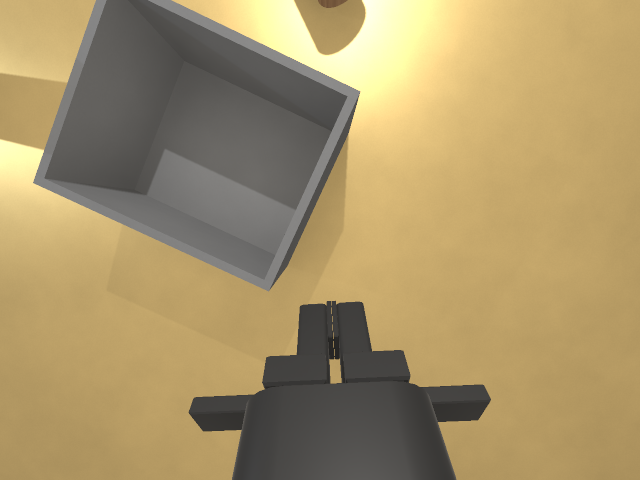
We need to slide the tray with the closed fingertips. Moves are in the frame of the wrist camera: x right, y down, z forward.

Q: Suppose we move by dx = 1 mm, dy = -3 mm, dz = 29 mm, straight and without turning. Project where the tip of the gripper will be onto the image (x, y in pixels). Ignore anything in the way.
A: (330, 295)

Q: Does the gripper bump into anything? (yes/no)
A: no
